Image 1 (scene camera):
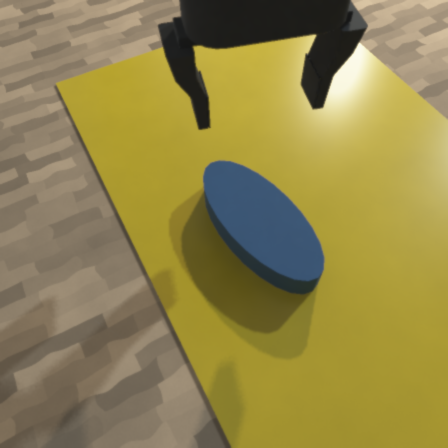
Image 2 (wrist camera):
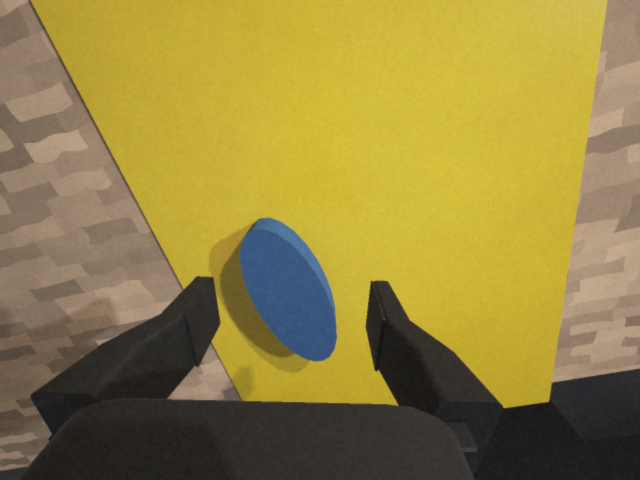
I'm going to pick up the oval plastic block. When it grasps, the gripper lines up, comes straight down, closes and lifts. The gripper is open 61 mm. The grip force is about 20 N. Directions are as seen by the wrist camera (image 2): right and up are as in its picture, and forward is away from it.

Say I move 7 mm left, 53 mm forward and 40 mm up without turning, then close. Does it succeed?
No.

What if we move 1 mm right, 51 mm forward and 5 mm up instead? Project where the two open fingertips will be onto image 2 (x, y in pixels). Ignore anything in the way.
(251, 272) and (354, 275)

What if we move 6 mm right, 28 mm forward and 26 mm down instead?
(250, 338) and (369, 341)
